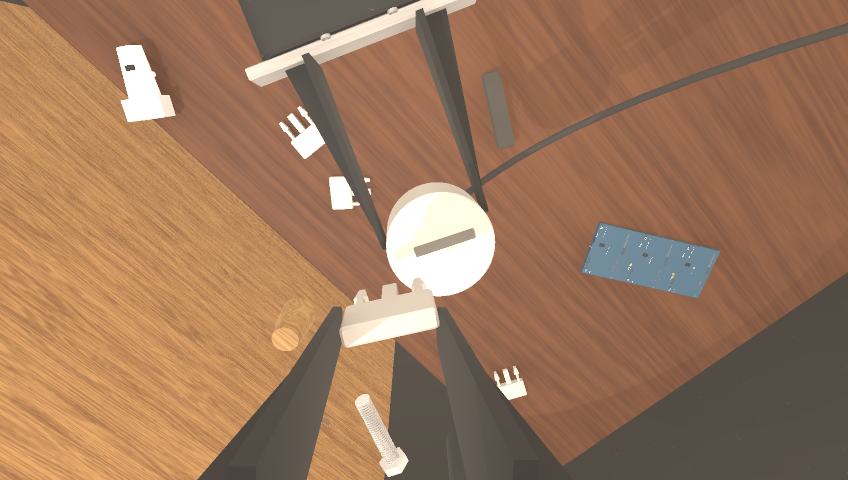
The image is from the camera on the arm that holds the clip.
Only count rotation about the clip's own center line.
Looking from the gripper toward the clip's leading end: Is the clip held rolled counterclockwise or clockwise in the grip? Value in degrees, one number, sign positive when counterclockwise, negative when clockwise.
+13

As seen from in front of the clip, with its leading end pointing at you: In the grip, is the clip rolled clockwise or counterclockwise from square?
clockwise
